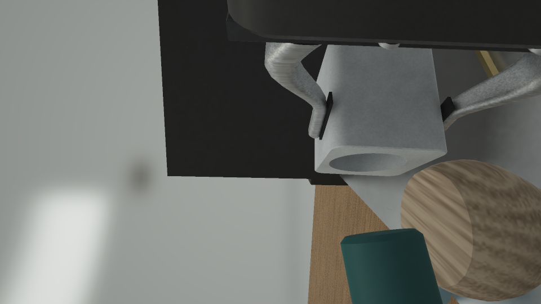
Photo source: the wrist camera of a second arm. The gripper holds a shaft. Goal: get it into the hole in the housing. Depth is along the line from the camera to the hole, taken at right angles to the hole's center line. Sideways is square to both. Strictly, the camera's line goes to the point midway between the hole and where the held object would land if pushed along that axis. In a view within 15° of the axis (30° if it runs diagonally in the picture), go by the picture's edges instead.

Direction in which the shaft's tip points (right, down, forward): [-0.13, -0.95, 0.28]
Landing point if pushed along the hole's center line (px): x=373, y=159
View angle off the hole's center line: 76°
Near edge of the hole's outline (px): x=364, y=153
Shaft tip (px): x=378, y=232
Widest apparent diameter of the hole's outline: 78 px
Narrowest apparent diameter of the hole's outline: 18 px
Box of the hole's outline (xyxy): [329, 153, 406, 171]

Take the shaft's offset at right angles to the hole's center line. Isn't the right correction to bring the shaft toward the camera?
No
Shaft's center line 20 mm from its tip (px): x=392, y=291
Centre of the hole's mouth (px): x=366, y=163

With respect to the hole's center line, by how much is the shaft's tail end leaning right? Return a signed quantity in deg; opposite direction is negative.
10
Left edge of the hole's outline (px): x=329, y=165
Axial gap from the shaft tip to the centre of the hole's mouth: 29 mm
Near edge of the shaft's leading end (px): x=379, y=234

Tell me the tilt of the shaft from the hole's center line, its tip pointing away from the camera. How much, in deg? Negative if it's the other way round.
-4

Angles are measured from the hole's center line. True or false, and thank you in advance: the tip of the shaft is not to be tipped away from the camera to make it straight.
False
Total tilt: 10°
